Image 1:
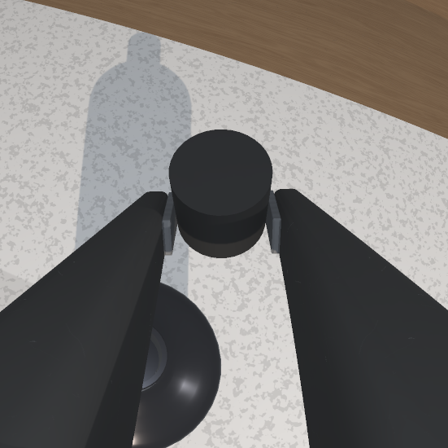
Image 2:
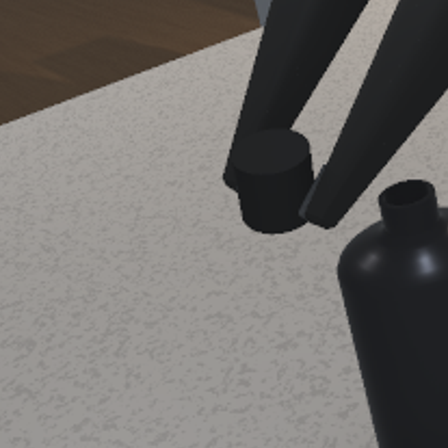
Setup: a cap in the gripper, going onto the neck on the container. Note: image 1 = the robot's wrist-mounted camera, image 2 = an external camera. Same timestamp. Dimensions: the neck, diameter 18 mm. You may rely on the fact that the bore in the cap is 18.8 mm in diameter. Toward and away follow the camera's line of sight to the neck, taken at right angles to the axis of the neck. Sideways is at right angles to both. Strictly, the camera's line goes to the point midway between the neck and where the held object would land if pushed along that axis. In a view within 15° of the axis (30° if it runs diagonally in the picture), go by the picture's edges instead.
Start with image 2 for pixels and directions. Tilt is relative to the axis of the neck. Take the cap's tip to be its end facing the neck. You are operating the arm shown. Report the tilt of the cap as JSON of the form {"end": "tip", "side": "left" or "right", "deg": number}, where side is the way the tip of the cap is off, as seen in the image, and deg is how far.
{"end": "tip", "side": "left", "deg": 5.0}
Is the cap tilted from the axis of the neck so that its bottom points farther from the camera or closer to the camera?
farther
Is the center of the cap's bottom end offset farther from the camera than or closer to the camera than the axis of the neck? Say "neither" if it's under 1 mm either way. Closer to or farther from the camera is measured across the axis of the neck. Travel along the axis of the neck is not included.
closer
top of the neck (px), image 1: (130, 354)
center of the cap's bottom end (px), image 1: (221, 218)
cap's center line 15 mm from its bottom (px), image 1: (220, 185)
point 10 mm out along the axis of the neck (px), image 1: (131, 349)
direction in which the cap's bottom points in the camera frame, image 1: [0.10, 0.58, 0.81]
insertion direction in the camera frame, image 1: [-0.10, 0.50, 0.86]
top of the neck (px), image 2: (406, 193)
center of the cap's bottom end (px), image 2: (280, 210)
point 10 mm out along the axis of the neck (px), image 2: (400, 164)
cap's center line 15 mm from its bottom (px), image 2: (273, 168)
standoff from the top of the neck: 9.6 mm
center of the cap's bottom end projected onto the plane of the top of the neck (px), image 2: (287, 238)
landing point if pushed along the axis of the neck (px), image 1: (214, 232)
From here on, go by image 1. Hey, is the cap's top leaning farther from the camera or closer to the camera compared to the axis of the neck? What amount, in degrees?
0.2 deg farther
